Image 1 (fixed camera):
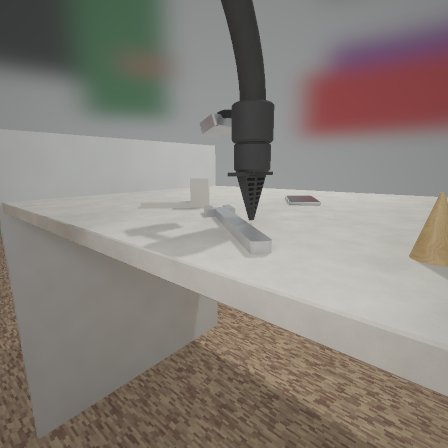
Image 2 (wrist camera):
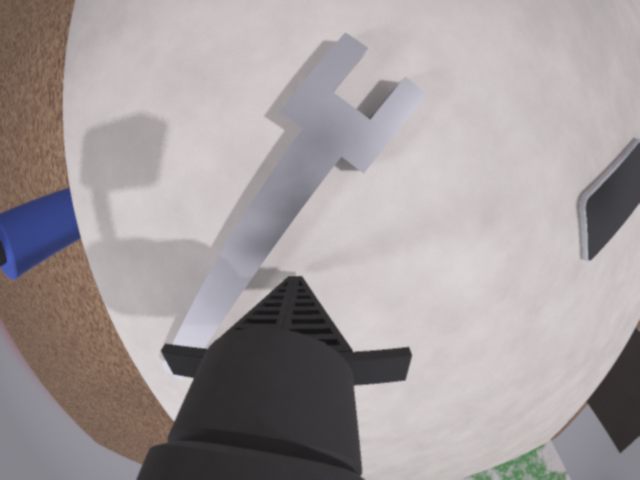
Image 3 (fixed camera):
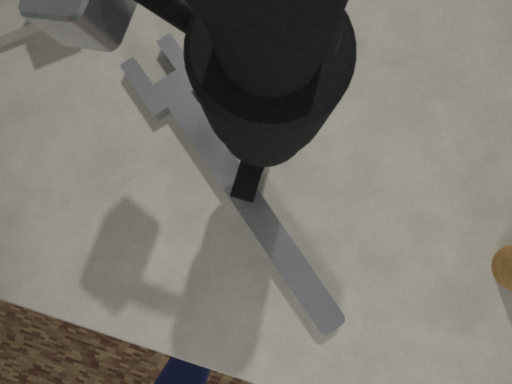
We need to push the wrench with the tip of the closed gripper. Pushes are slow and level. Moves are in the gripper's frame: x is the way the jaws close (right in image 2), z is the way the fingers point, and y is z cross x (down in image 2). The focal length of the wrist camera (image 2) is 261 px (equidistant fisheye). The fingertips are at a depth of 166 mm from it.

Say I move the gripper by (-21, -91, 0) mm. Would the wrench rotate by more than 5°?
Yes.
